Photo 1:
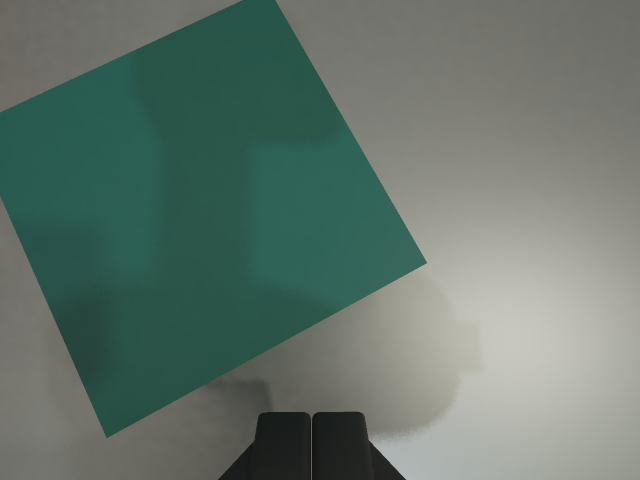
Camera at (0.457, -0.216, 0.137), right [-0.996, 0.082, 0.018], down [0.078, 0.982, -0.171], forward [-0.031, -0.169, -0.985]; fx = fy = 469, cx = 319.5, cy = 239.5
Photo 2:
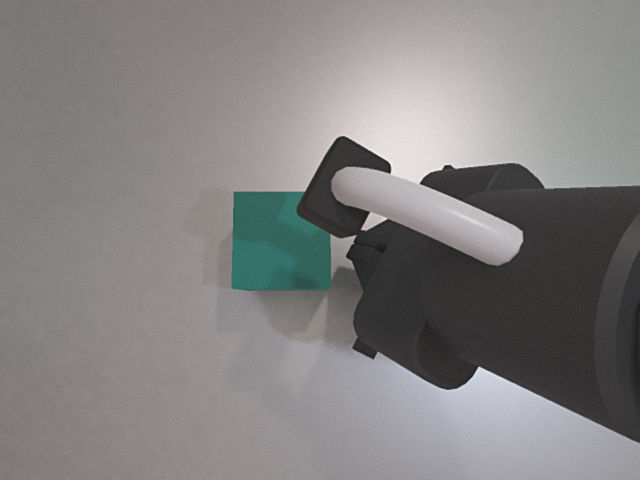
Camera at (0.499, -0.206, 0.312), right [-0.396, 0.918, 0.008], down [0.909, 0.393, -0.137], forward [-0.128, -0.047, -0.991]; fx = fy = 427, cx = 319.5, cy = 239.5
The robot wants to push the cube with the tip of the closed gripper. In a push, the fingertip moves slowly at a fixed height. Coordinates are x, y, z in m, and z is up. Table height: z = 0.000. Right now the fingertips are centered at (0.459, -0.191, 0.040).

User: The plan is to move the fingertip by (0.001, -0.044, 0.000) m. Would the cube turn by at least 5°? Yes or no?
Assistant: Yes
